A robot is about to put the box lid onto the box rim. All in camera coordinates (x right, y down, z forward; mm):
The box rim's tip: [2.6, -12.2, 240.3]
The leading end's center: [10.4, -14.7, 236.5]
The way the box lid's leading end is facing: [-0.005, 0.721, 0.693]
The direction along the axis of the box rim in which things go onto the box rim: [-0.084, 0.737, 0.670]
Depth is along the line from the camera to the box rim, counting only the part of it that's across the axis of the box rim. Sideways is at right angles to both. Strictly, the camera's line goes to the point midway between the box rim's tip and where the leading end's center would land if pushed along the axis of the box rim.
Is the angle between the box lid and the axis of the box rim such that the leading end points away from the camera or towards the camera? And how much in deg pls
Away, 2 degrees

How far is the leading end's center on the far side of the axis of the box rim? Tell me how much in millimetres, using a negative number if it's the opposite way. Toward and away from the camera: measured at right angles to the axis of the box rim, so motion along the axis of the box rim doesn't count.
-0.3

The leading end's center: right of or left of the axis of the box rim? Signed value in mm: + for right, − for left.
7.5

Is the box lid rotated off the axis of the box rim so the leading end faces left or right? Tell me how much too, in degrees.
Right, 4 degrees
